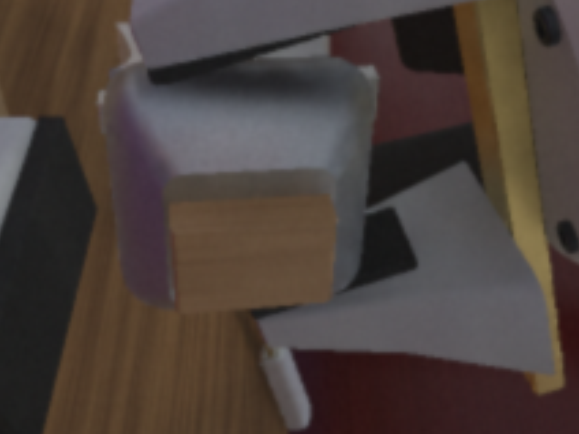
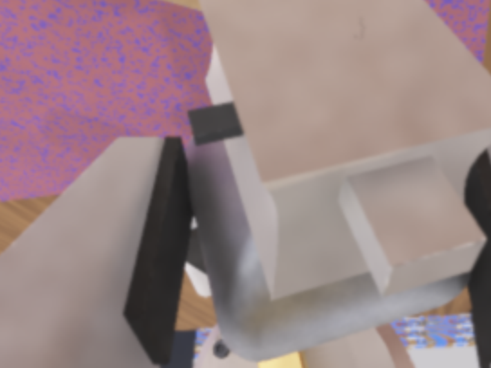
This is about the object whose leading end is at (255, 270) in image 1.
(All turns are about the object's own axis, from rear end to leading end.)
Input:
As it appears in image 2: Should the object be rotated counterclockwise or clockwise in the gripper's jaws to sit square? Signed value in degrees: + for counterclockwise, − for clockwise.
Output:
-17

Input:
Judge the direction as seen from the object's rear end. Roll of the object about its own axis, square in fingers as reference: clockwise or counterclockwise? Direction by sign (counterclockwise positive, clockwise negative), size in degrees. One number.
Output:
17

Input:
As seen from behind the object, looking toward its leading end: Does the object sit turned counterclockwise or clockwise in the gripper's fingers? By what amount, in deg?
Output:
17 degrees counterclockwise

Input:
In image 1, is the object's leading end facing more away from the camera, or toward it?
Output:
Toward

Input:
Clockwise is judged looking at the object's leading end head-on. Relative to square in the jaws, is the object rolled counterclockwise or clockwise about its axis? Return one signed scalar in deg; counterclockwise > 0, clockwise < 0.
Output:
-17
